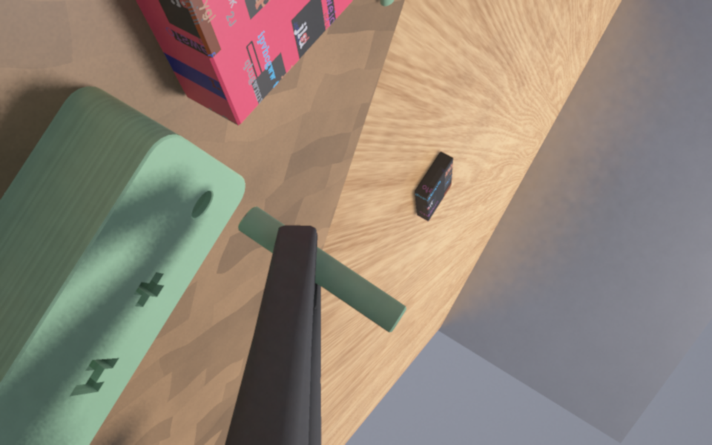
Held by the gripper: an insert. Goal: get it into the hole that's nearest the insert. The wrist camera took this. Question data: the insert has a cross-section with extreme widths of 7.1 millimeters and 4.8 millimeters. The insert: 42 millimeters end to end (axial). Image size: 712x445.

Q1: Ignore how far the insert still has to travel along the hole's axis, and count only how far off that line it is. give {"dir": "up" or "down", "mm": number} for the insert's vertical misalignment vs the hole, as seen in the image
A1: {"dir": "up", "mm": 3}

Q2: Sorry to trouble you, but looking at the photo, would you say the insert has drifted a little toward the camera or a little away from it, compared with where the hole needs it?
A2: away

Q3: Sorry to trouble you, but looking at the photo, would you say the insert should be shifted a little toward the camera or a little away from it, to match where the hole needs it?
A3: toward

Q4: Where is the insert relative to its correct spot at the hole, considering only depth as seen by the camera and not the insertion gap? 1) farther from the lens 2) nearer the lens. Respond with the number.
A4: 1

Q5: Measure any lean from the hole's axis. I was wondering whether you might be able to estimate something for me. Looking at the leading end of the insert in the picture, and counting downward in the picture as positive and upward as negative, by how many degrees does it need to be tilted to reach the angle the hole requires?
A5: +2°

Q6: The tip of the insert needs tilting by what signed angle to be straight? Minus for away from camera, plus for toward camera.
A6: -10°

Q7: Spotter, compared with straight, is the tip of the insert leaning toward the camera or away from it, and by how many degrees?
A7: Toward the camera, 10°
